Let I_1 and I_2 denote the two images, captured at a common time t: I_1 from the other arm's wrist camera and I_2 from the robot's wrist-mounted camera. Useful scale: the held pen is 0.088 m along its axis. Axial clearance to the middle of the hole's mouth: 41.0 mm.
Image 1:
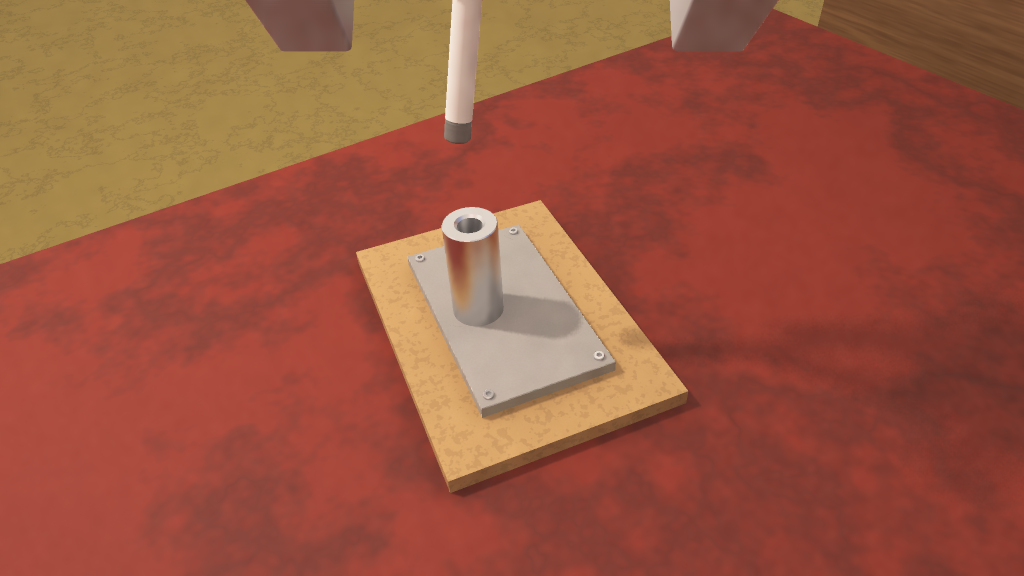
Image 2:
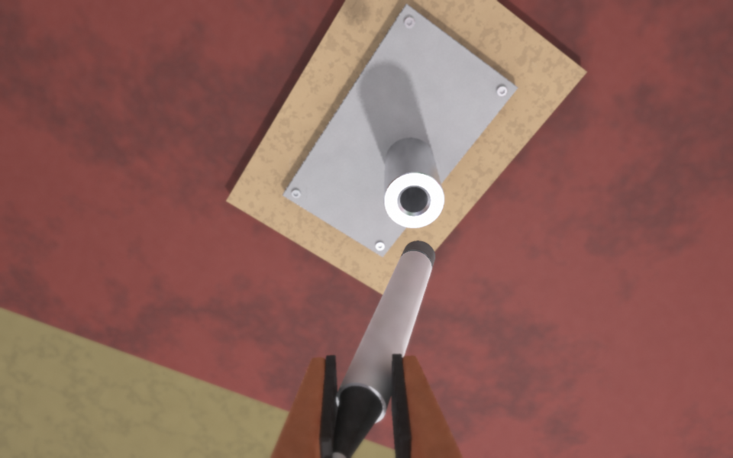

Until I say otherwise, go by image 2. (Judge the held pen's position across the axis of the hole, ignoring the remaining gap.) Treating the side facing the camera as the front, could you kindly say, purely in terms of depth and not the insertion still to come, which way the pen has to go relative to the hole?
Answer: Toward the front
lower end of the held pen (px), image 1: (457, 139)
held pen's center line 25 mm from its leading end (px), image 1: (461, 77)
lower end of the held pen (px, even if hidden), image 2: (419, 253)
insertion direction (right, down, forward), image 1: [0.04, 0.74, 0.68]
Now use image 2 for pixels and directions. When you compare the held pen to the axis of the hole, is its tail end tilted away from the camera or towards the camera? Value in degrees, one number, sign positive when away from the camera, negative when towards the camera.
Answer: -4
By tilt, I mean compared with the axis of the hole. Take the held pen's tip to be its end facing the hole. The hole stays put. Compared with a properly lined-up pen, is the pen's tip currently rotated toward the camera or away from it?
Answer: The tip is rotated 4° away from the camera.
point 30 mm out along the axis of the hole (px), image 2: (417, 234)
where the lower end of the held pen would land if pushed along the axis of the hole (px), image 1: (466, 222)
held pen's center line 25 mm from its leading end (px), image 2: (404, 292)
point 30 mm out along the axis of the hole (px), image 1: (463, 164)
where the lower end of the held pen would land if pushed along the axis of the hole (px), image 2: (414, 205)
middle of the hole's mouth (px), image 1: (469, 223)
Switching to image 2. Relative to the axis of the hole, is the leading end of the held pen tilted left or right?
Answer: right
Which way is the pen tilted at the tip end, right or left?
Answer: Right
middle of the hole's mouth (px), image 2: (414, 201)
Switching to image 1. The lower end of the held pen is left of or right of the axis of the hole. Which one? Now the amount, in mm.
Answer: 1.5 mm left
